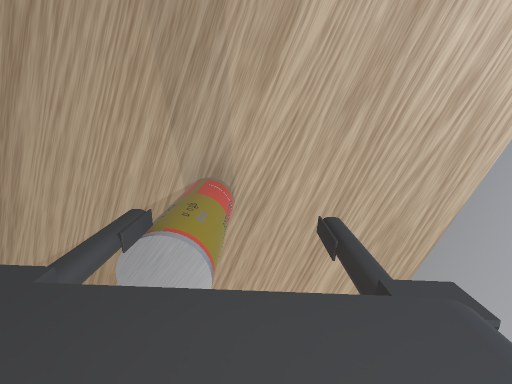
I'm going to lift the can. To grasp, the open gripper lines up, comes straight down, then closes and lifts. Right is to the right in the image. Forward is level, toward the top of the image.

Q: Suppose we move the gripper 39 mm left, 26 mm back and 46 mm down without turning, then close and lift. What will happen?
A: It's held firmly, and lifts cleanly.

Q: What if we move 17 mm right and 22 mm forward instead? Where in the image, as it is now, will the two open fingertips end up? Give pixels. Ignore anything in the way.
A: (177, 179) and (351, 186)

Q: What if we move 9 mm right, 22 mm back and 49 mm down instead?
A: (193, 218) and (310, 222)
